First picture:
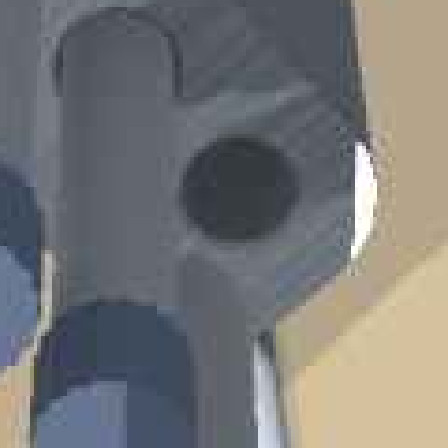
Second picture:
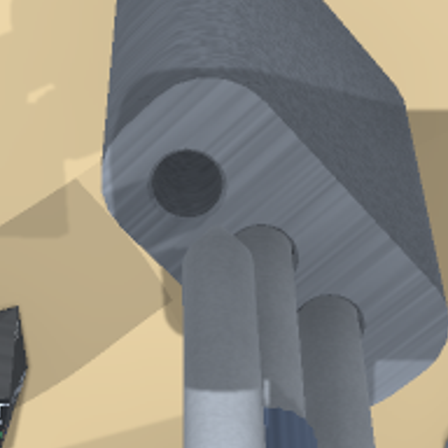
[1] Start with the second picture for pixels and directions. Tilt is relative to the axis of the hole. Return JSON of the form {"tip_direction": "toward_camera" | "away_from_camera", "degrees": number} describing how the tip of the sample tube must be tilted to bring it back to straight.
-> {"tip_direction": "away_from_camera", "degrees": 2}

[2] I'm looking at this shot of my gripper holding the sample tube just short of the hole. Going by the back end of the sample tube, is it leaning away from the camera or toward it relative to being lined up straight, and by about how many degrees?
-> Away from the camera, 2°

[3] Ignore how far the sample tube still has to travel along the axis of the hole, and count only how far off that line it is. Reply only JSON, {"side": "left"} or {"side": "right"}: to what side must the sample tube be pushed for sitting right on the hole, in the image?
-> {"side": "left"}

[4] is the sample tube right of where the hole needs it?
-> yes

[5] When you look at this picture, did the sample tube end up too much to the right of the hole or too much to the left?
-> right
